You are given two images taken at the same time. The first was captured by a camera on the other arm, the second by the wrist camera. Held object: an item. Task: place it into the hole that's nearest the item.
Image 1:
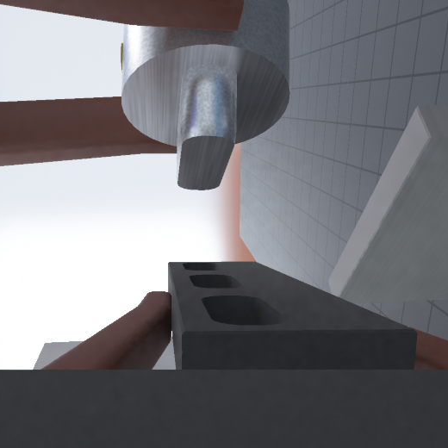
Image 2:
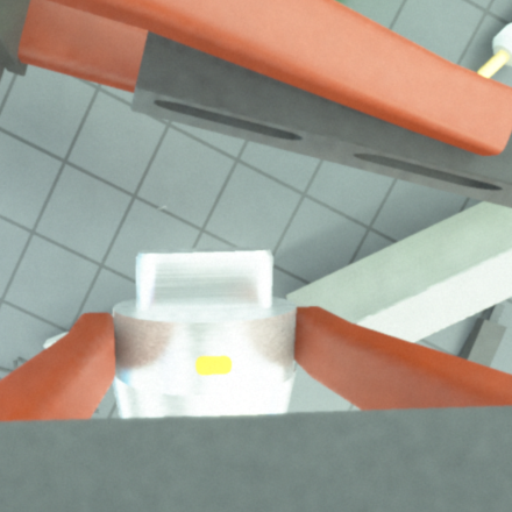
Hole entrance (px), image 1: [239, 307]
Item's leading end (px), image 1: [202, 166]
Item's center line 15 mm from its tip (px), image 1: [204, 95]
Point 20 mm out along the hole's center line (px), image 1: [241, 210]
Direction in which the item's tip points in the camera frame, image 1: [-0.02, 1.00, -0.09]
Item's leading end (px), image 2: [203, 250]
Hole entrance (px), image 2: [228, 120]
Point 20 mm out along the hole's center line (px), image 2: [205, 209]
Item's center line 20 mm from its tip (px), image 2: [203, 337]
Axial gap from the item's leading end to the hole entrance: 28.6 mm
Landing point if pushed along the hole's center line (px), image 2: [238, 118]
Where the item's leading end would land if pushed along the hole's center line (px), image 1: [201, 307]
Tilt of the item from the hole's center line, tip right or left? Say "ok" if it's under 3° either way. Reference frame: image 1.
ok
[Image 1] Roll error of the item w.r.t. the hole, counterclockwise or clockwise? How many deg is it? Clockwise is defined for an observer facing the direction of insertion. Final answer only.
0.0°
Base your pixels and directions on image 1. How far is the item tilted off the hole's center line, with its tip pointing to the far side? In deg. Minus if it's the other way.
-15.1
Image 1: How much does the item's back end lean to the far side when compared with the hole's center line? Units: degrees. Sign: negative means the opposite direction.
15.1
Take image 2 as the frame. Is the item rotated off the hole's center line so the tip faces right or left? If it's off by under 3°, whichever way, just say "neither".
Left
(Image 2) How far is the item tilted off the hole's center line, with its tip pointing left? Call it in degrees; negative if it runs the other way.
14.6
